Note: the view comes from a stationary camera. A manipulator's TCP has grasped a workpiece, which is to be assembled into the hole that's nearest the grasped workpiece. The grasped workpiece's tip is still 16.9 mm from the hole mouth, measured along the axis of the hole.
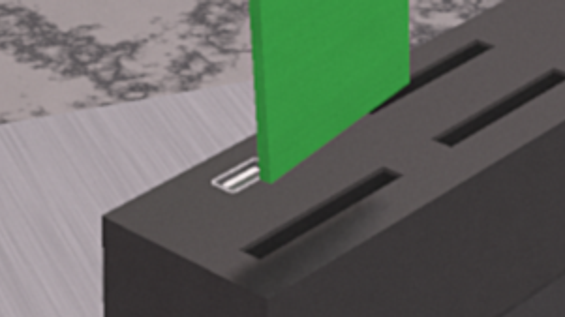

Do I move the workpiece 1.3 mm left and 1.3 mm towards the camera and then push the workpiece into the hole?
Not yet. Swing the workpiece's rear end 5° right and 6° away from the camera, pivoting on its tip. Then make that move, and slide it straight in.

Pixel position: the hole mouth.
(323, 211)

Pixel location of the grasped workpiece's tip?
(335, 130)

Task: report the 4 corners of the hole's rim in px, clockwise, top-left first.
(242, 249), (383, 168), (400, 175), (259, 257)

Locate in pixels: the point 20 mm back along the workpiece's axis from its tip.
(333, 37)

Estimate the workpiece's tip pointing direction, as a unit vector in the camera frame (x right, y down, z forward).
[0.13, 0.71, 0.69]

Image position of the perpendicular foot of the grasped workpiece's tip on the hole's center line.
(328, 133)

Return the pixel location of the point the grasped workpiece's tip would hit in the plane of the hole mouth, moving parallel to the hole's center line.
(330, 208)

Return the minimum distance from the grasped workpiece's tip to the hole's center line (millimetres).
1.8 mm
